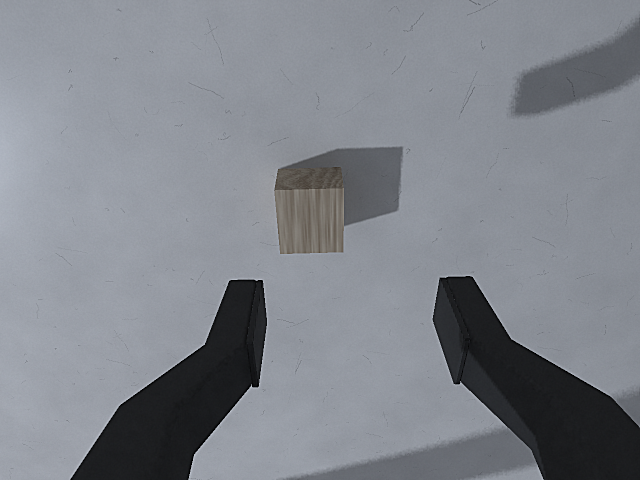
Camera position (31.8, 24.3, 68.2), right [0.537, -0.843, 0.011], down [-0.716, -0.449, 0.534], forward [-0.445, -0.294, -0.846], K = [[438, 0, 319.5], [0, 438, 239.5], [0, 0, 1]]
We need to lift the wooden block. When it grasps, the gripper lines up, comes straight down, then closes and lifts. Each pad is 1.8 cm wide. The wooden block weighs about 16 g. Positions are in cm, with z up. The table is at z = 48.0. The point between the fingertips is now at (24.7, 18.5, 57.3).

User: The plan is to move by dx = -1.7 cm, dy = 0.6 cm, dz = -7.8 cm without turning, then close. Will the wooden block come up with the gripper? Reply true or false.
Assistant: true

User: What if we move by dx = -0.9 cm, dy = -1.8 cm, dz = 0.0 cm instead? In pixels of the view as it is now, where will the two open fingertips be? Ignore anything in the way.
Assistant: (300, 340) and (459, 337)

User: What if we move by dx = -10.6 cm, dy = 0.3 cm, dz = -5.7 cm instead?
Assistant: (175, 359) and (277, 357)

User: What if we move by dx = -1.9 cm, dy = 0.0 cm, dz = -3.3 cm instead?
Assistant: (250, 278) and (385, 276)

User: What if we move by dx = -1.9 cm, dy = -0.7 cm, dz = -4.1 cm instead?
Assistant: (266, 275) and (395, 273)
